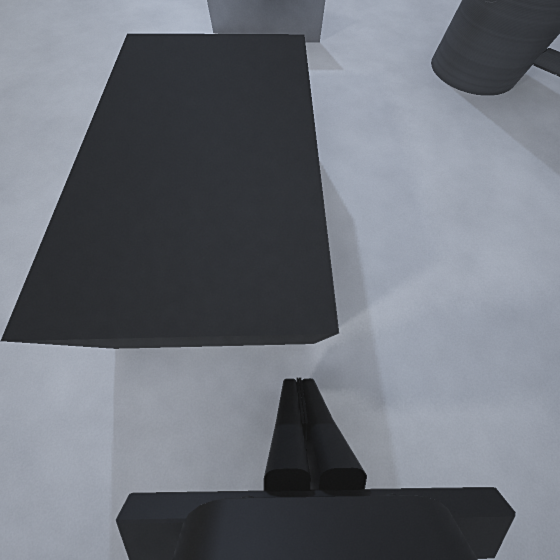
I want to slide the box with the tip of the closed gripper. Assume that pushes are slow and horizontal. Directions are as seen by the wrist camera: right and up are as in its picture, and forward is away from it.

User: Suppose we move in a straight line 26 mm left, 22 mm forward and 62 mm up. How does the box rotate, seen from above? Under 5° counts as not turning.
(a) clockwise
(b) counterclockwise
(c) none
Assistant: c

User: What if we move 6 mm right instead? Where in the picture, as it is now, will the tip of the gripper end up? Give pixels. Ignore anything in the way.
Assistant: (311, 391)

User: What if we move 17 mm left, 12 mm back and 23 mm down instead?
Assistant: (259, 461)
